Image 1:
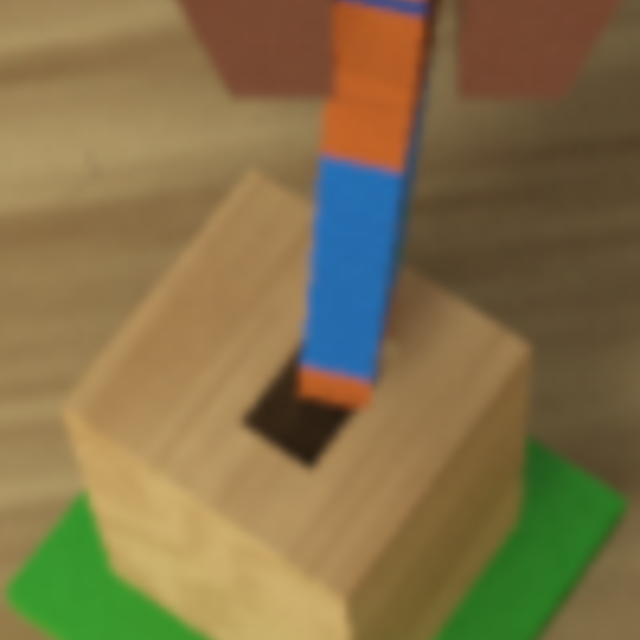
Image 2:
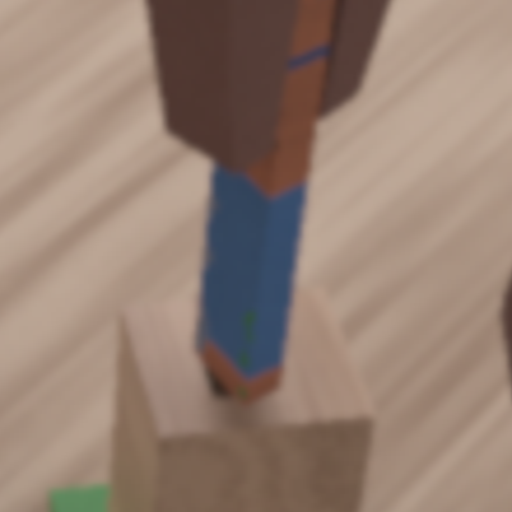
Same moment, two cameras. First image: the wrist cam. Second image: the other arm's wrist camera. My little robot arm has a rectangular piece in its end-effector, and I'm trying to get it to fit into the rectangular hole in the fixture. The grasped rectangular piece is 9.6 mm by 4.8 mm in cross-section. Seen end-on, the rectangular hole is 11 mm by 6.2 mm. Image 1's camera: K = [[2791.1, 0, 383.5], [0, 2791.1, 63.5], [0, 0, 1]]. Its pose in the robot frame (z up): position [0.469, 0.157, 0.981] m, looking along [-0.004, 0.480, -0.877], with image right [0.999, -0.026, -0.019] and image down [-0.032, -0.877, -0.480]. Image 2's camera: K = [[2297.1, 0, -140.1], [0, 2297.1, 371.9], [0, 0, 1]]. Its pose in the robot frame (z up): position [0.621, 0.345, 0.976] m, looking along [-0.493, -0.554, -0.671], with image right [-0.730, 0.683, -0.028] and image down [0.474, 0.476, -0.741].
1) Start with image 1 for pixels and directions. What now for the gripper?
Swing the rectangular piece's rear end 5° left and 4° towards the camera, pivoting on its bottom. Twist it 23° clockwise, as seen from its rear end. Move the rectangular piece 2.1 mm left and 2.4 mm towards the camera. Then push it straight in.

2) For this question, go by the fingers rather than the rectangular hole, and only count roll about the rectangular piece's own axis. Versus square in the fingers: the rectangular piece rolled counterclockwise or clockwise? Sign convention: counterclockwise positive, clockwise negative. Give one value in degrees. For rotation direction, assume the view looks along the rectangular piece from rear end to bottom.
-12

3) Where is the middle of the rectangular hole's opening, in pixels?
(321, 385)

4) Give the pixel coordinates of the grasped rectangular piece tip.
(348, 343)

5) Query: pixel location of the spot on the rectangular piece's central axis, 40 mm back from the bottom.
(387, 23)

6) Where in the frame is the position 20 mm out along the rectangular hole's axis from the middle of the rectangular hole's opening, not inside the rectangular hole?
(309, 264)

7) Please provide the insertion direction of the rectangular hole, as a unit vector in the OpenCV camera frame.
[0.02, 0.48, 0.88]

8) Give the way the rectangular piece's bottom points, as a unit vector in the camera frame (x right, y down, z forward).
[-0.07, 0.54, 0.84]

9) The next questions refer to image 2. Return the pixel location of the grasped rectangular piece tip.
(236, 373)

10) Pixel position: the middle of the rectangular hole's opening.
(229, 363)

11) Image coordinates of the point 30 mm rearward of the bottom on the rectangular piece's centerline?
(259, 177)

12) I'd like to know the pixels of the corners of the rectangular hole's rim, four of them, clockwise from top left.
(191, 334), (244, 328), (268, 393), (213, 398)

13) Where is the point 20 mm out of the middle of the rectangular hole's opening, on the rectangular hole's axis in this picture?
(244, 223)

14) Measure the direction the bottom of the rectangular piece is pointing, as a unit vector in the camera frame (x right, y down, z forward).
[0.05, 0.66, 0.75]

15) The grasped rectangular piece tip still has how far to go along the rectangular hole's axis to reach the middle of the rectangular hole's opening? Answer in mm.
1.3 mm

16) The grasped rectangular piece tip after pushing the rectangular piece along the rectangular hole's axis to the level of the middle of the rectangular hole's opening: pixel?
(235, 382)

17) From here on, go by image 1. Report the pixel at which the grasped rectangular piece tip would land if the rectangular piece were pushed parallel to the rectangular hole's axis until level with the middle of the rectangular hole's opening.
(349, 350)

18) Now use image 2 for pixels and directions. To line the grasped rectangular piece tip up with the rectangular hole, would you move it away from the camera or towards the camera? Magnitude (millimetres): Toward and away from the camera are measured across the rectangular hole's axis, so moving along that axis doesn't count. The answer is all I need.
Away, 3.1 mm

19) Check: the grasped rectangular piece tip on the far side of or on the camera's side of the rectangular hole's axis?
Camera's side
